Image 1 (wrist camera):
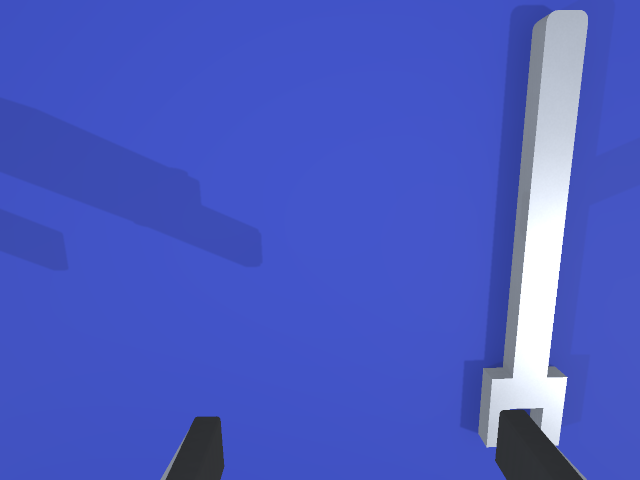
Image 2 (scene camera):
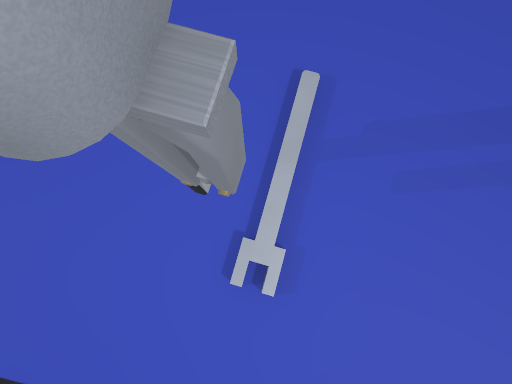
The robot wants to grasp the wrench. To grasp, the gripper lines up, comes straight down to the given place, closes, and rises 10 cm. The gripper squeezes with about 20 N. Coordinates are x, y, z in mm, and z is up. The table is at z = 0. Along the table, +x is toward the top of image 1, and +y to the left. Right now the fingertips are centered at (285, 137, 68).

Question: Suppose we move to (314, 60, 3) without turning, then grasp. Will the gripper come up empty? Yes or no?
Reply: No
